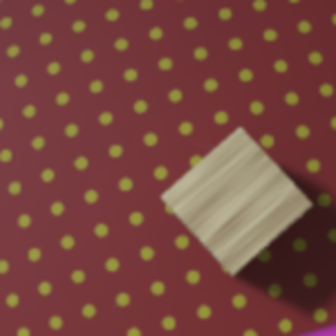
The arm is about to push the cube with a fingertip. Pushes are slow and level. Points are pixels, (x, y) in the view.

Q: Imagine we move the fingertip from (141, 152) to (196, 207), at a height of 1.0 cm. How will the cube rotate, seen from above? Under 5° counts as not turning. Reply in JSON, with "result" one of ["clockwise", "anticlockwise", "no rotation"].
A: {"result": "anticlockwise"}
